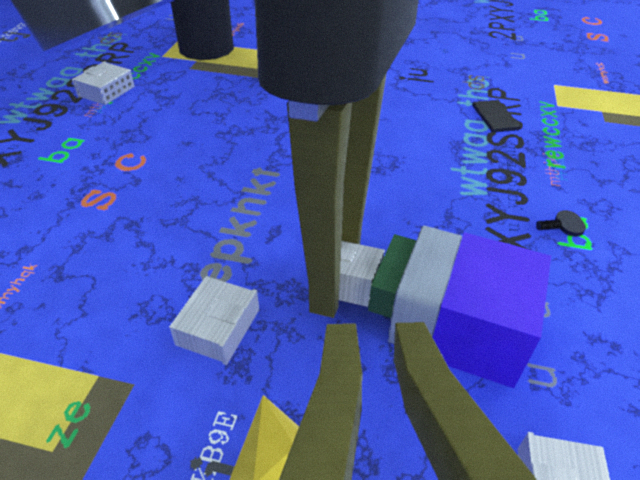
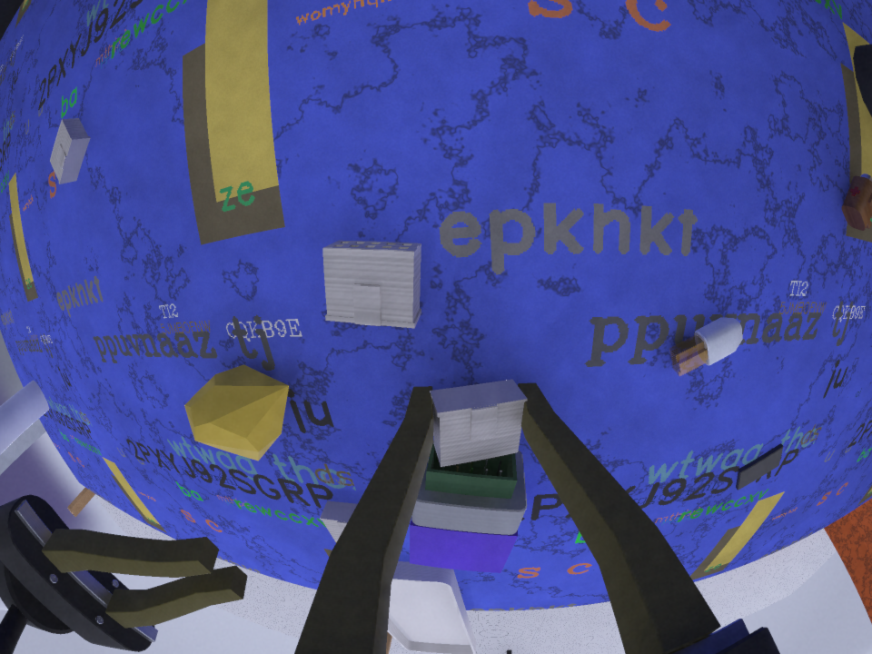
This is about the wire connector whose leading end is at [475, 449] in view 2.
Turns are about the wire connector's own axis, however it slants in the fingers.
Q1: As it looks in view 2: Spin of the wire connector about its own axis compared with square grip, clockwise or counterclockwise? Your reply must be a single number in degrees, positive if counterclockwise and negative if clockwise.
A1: 11
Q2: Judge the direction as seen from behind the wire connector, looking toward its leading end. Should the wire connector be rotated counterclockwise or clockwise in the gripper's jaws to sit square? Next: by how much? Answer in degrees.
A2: 11 degrees clockwise
